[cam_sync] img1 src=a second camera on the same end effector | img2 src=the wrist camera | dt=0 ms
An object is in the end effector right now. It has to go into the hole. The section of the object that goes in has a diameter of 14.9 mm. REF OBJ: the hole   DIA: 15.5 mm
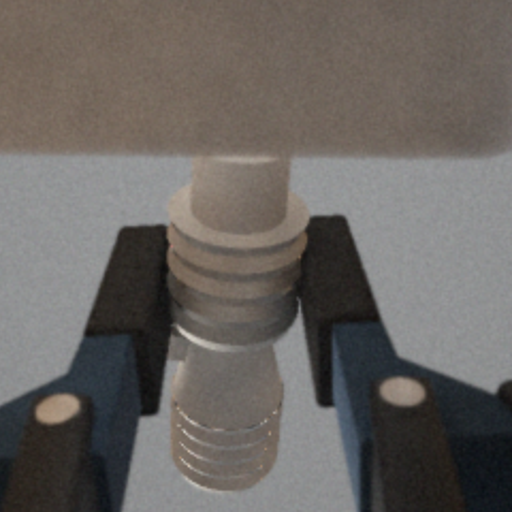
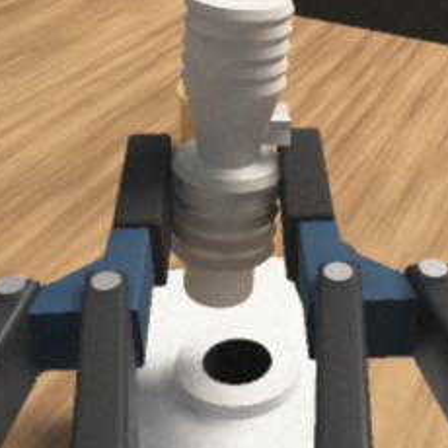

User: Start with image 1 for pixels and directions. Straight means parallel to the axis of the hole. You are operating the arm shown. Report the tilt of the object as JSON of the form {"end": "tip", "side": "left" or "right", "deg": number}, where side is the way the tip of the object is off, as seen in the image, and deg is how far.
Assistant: {"end": "tip", "side": "right", "deg": 6}

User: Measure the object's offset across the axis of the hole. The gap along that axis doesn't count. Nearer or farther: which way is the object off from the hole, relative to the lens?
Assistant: Farther

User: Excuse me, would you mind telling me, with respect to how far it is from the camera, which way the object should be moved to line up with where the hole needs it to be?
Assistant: Nearer the camera

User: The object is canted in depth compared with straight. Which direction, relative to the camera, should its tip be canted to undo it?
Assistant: Away from the camera

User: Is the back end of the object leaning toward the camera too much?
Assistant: No

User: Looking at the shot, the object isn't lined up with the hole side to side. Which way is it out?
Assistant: Right

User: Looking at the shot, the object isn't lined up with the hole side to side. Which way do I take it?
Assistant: Left
